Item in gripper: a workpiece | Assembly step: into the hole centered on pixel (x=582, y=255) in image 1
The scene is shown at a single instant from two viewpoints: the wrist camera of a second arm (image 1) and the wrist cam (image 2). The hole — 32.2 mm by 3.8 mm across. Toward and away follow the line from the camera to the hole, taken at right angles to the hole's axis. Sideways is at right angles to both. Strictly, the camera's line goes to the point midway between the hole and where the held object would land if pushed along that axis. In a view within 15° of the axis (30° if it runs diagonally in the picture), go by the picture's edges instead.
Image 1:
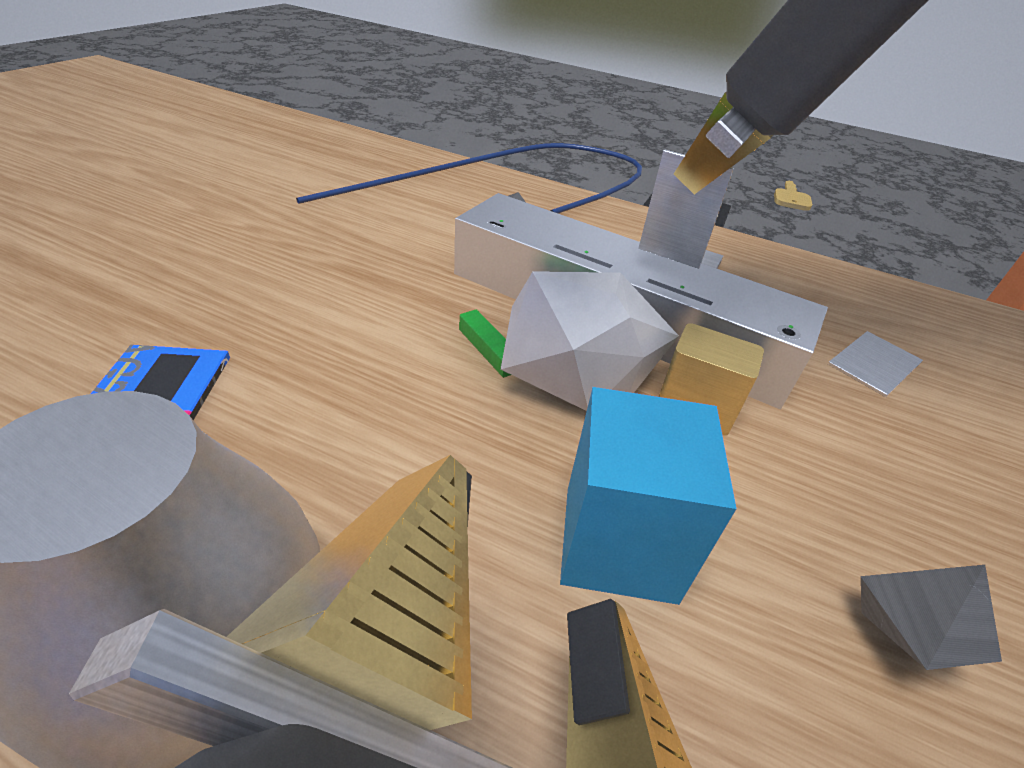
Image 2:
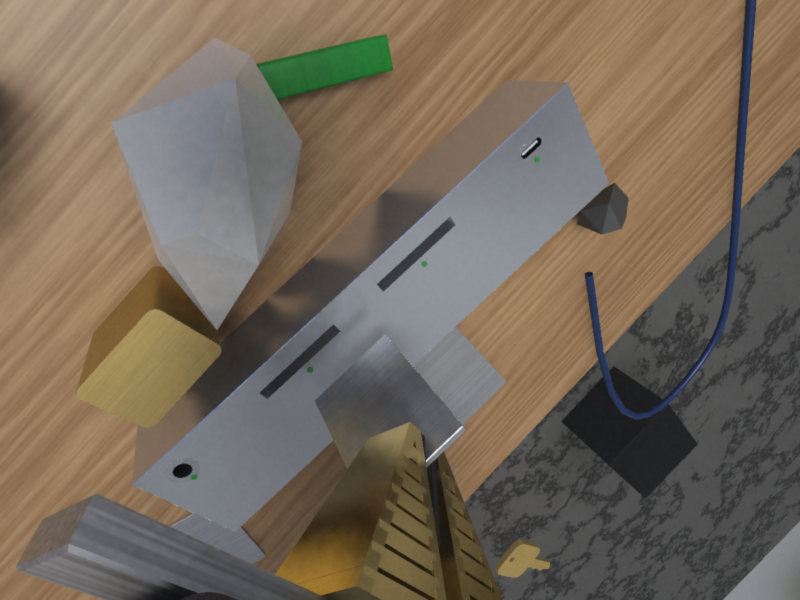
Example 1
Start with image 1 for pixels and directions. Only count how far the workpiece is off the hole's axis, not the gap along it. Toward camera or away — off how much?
2.9 mm toward the camera.
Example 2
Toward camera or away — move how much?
2.9 mm away from the camera.
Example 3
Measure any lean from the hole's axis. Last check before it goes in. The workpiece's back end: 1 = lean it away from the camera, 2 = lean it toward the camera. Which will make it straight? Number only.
2
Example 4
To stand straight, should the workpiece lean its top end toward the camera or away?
toward
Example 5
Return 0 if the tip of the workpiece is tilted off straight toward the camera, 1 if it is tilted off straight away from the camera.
0
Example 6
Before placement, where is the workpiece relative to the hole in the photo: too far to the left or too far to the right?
It's too far to the right.
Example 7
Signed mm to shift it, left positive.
40.8 mm
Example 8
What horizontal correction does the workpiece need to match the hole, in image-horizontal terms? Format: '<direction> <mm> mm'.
left 40.8 mm
